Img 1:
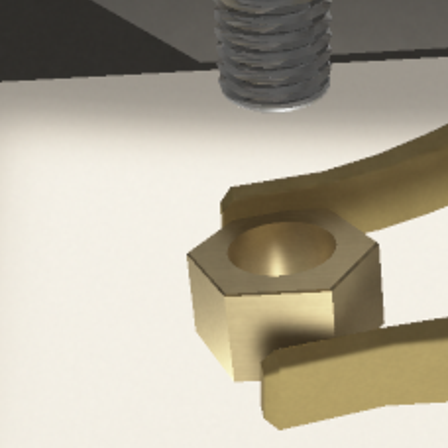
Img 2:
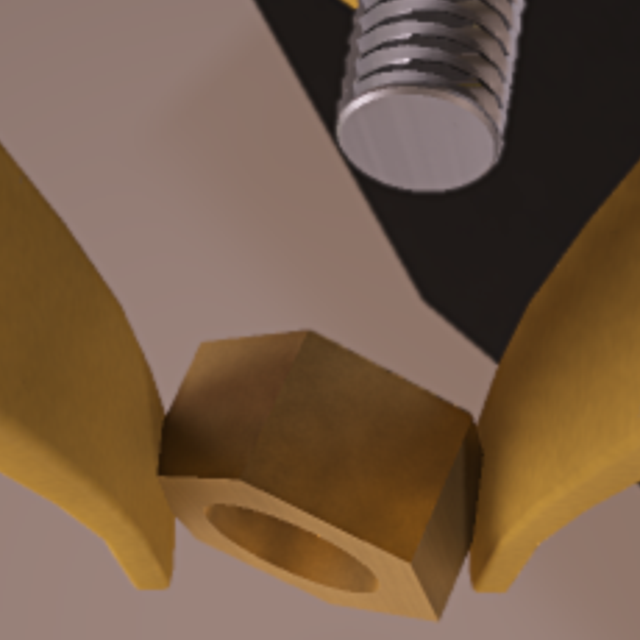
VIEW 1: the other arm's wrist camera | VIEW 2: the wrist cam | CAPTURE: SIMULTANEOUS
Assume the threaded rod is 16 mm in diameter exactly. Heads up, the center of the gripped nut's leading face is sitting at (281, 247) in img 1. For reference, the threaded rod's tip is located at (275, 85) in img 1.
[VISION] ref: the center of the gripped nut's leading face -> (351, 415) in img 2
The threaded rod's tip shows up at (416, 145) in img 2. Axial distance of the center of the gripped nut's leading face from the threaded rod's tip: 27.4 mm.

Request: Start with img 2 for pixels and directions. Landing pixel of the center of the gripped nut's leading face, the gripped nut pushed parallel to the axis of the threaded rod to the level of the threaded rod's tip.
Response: (397, 144)

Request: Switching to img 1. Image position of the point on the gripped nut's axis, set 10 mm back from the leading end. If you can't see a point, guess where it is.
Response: (287, 306)

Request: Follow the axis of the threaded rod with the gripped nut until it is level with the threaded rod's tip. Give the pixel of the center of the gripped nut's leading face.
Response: (276, 92)

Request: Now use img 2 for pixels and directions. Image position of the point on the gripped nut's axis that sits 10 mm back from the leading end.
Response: (307, 514)

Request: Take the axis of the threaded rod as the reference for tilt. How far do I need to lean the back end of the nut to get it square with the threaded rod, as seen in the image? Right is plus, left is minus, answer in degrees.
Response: 14°

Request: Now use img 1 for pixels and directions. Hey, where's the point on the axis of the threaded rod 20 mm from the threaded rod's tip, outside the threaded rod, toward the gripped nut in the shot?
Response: (279, 200)

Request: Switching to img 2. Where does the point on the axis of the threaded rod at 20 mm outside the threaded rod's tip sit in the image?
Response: (384, 341)

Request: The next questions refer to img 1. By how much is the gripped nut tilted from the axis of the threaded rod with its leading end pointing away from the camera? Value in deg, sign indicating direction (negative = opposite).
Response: 14
